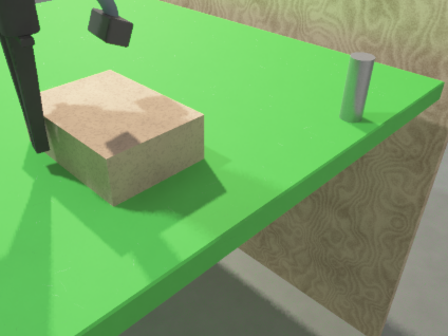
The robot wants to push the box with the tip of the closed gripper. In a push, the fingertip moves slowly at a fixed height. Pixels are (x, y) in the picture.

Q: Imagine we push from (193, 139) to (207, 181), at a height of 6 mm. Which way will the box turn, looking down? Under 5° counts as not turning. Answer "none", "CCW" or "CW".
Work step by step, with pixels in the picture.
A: In the picture, it goes mostly down.
The center of mass is at (111, 128). Projected to the push's height, it's at (113, 144).
The push's line passes right of the center of mass.
Pushing down, right of the center of mass, turns it clockwise.
Answer: CW
